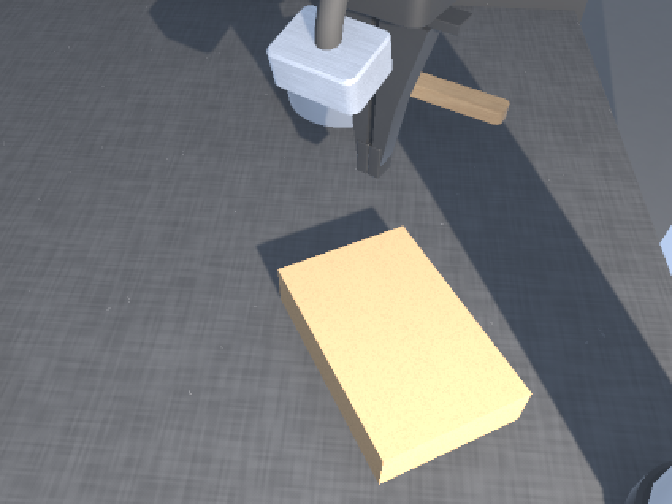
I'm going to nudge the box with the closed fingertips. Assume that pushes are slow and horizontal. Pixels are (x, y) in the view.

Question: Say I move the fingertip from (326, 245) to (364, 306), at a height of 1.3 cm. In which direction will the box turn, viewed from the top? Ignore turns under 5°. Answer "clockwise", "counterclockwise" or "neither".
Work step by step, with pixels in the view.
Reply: In the view, it goes mostly down.
The center of mass is at (392, 340). Projected to the push's height, it's at (391, 344).
The push's line passes through the center of mass.
Pushing down, through the center of mass, slides it with almost no turn.
Answer: neither
